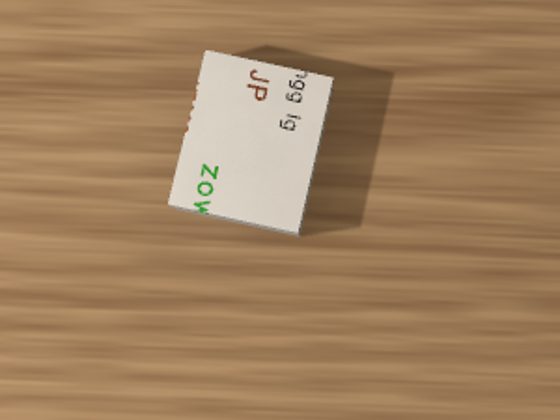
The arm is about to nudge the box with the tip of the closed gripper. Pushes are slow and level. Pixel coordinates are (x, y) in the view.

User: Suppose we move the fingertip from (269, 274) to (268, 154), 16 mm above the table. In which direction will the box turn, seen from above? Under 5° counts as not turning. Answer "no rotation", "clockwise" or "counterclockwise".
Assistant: counterclockwise
